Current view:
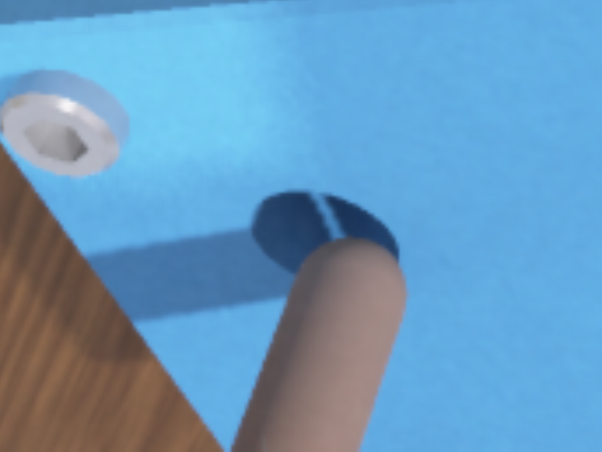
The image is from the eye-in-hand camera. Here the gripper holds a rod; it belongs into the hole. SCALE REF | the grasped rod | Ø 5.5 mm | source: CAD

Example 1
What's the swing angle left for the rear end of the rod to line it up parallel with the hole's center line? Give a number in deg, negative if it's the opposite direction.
0.0
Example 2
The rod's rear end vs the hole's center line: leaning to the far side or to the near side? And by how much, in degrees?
0.0 degrees
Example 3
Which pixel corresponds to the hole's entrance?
(324, 240)
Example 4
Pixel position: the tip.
(365, 249)
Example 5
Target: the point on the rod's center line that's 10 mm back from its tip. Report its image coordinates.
(300, 434)
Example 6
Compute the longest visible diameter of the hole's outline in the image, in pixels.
155 px
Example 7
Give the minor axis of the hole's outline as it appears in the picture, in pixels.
88 px
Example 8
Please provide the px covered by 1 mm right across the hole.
20.7
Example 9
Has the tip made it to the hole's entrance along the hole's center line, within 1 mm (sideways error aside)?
yes
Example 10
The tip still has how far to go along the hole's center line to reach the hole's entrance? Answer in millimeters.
0.1 mm
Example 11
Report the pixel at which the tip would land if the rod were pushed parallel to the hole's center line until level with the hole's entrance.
(366, 247)
